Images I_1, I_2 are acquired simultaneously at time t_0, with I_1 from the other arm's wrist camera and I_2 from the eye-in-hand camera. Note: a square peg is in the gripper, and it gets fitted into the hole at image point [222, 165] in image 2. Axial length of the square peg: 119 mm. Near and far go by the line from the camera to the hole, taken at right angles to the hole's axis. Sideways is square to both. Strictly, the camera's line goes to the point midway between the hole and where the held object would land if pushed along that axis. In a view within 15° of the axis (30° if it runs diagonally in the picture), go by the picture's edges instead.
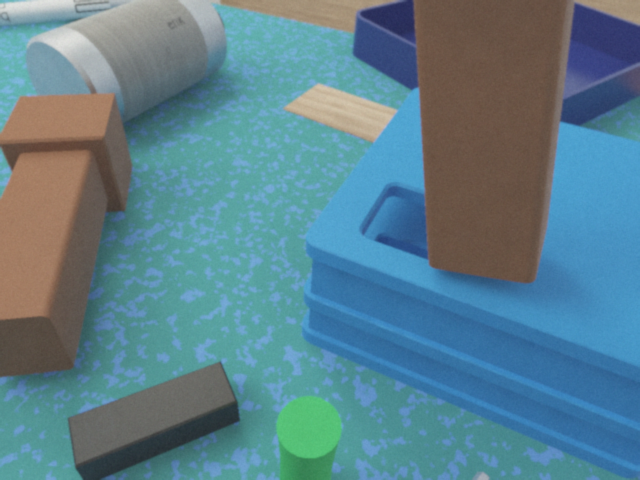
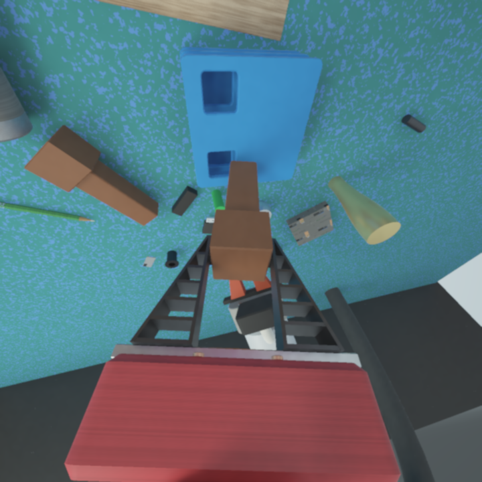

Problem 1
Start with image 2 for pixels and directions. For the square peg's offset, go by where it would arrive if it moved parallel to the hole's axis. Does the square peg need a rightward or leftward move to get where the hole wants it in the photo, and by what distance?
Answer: Leftward, 17.4 mm
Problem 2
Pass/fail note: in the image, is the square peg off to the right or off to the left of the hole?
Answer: Off to the right
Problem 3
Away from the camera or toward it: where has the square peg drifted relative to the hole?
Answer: Away from it
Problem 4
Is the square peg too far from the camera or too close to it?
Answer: Too far from the camera, by 14.4 mm.
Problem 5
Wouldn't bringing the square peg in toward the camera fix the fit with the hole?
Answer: Yes
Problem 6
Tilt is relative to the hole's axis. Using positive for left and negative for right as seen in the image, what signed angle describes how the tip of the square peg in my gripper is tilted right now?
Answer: -13°
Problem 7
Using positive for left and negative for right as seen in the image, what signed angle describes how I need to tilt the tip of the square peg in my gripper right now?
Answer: 13°
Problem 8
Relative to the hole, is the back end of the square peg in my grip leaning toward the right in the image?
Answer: No
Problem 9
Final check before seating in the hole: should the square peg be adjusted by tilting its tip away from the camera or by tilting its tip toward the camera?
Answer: It should be adjusted by tilting its tip 5° toward the camera.
